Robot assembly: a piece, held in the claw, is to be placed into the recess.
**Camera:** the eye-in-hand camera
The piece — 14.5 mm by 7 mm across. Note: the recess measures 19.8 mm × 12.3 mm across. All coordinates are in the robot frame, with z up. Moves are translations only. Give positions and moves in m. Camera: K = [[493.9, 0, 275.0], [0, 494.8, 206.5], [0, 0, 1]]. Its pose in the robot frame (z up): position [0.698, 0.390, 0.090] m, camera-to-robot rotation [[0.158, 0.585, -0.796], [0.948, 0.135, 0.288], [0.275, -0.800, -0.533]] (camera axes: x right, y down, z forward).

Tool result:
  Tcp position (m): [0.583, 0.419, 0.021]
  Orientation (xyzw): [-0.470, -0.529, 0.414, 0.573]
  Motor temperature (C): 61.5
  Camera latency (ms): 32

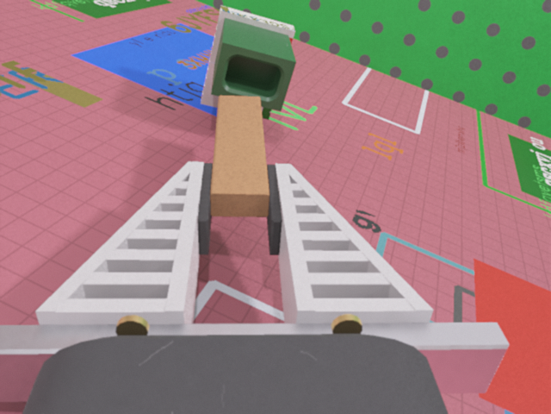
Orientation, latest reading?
[-0.470, -0.529, 0.414, 0.573]
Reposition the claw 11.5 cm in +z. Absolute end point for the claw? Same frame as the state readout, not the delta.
[0.583, 0.419, 0.136]
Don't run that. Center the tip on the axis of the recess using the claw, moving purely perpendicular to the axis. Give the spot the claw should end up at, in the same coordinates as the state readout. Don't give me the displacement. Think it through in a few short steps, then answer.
Now at [0.583, 0.419, 0.021]
Move by [0.000, 0.004, 0.006]
x: 0.583 + 0.000 = 0.583
y: 0.419 + 0.004 = 0.423
z: 0.021 + 0.006 = 0.027
Answer: [0.583, 0.423, 0.027]
